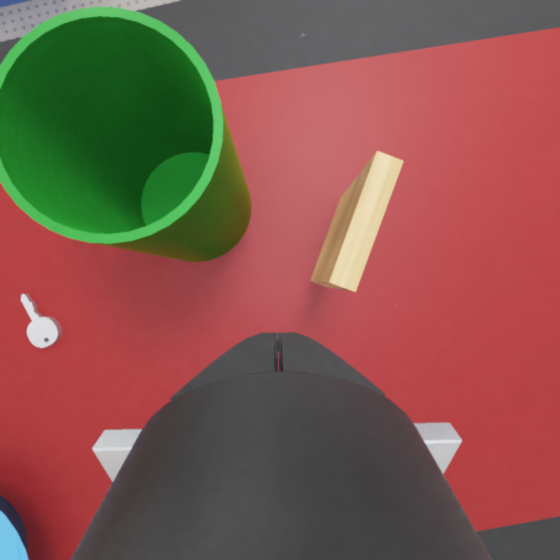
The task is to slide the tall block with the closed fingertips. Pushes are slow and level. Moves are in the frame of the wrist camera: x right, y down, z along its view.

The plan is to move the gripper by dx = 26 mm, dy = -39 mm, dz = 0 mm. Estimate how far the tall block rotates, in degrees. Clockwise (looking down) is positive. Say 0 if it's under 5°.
0

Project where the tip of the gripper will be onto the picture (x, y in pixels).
(326, 273)

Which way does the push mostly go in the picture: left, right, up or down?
up

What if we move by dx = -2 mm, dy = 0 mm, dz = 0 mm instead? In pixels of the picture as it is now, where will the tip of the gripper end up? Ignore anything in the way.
(274, 345)

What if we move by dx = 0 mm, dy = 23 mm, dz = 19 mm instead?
(278, 371)

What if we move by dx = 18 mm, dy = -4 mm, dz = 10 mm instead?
(309, 332)

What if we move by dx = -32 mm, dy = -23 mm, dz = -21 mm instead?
(205, 306)

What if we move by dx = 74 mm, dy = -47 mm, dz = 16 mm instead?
(397, 261)
